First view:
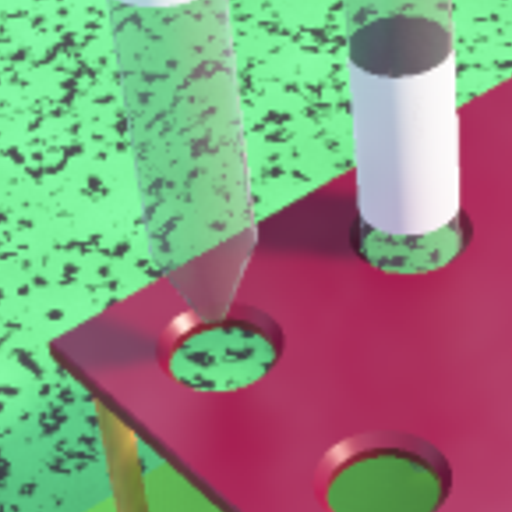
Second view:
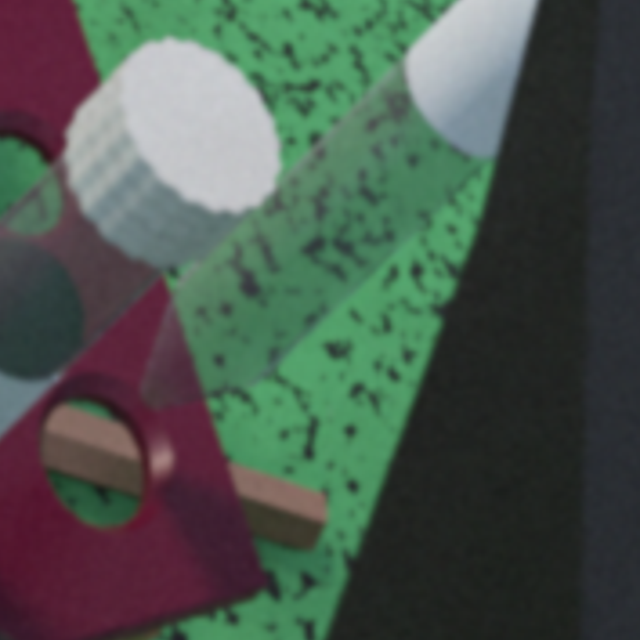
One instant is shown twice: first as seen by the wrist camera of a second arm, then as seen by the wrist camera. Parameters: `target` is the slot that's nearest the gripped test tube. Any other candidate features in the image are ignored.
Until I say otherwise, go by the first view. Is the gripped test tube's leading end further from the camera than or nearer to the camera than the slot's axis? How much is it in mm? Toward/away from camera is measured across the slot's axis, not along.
2 mm nearer

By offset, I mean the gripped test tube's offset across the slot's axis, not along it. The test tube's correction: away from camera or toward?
Away from the camera.

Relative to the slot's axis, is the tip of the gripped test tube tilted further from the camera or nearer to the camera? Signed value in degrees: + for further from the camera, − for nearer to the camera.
0

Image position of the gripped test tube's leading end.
(213, 314)

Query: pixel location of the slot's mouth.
(220, 346)

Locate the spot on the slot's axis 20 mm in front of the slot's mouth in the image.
(204, 237)

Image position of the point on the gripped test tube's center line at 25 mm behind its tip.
(192, 172)

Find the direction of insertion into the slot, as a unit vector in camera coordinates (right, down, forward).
[0.09, 0.70, 0.71]

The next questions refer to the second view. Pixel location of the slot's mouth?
(107, 449)

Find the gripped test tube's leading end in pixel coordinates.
(153, 394)

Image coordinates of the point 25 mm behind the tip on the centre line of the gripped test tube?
(286, 264)

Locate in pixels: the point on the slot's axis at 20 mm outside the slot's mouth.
(212, 347)

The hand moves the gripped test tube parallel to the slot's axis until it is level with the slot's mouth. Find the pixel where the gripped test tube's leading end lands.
(112, 433)

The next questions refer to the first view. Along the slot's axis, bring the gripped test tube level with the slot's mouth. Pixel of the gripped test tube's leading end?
(219, 356)

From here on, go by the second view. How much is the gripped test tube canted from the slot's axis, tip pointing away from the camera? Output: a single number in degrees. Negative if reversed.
0
